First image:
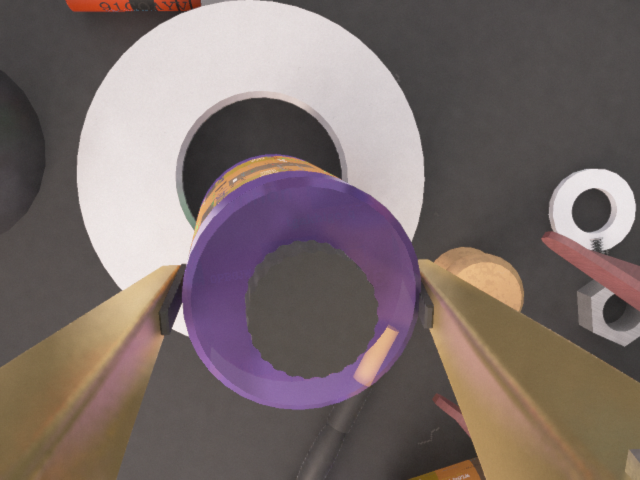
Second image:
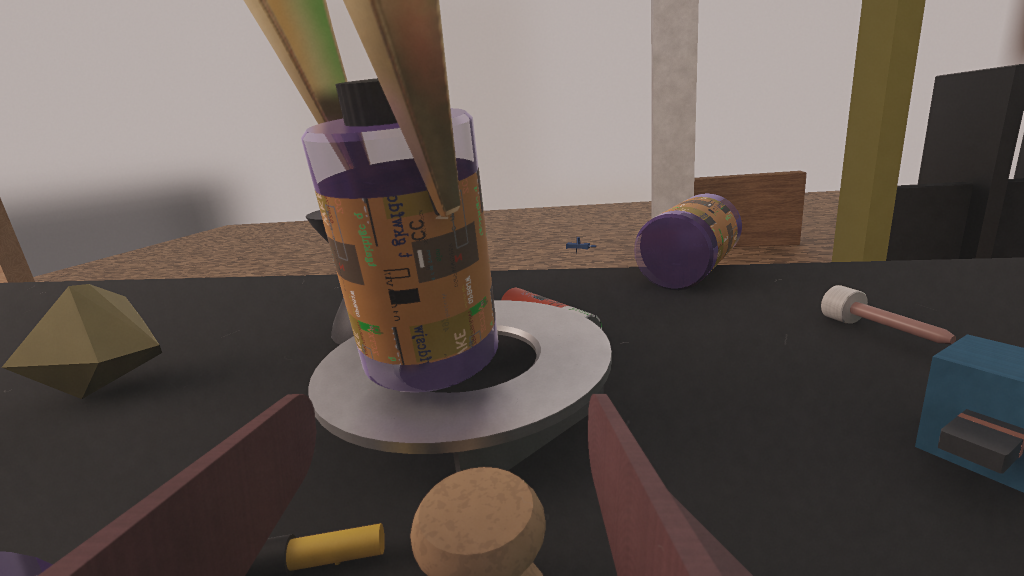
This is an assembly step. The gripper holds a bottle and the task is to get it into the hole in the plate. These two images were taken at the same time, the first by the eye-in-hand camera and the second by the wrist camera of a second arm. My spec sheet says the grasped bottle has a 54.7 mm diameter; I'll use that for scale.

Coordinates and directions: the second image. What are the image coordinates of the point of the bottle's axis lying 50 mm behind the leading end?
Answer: (410,236)

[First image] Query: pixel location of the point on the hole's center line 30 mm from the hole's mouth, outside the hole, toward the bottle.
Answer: (256,180)

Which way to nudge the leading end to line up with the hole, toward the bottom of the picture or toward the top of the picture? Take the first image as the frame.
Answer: up

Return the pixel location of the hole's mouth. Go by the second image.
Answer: (467,353)

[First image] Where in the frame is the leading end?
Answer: (273,229)

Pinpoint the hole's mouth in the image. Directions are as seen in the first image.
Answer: (261,178)

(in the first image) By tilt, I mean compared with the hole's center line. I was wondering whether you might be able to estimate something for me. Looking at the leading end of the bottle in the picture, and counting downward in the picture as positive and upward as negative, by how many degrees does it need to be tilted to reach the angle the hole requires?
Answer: +5°

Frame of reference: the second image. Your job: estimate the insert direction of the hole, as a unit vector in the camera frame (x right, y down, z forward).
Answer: [0.09, 0.95, 0.30]

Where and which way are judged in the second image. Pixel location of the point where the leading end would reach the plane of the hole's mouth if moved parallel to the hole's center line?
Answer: (435,371)

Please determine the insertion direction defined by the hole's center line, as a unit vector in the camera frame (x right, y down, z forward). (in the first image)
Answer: [-0.02, -0.12, 0.99]

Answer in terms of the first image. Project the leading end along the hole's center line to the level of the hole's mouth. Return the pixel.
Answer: (274,227)

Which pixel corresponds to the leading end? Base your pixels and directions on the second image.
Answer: (432,351)

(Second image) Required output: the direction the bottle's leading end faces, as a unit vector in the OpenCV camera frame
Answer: [0.09, 0.89, 0.44]

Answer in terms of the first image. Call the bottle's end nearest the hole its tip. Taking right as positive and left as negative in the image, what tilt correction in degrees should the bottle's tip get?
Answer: 7°

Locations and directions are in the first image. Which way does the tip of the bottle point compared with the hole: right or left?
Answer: Left

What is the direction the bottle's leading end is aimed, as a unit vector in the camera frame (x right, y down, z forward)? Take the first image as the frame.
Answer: [-0.14, -0.19, 0.97]

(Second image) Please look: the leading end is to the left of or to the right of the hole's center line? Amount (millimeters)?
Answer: left, 14.7 mm

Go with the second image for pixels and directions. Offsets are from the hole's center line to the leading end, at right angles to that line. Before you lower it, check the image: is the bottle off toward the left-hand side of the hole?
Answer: Yes

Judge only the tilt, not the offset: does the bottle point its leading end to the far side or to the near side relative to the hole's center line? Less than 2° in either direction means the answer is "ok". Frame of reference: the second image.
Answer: far side

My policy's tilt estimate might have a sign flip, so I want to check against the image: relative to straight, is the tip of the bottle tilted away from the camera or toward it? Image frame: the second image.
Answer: The tip is tilted away from the camera.
